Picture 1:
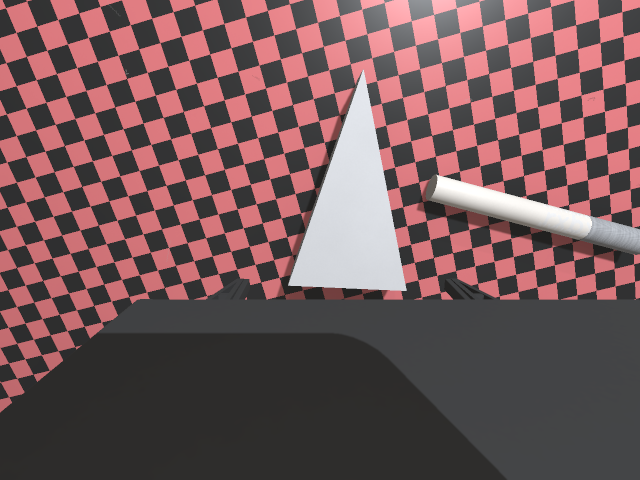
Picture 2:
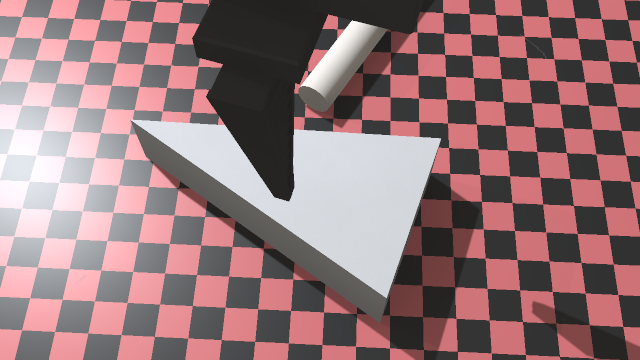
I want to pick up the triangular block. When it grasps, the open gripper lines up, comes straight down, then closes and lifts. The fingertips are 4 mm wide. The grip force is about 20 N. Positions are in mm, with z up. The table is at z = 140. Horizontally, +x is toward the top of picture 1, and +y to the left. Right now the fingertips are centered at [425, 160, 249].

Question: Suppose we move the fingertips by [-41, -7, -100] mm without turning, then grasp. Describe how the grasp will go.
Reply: The fingers miss it, and close on air.
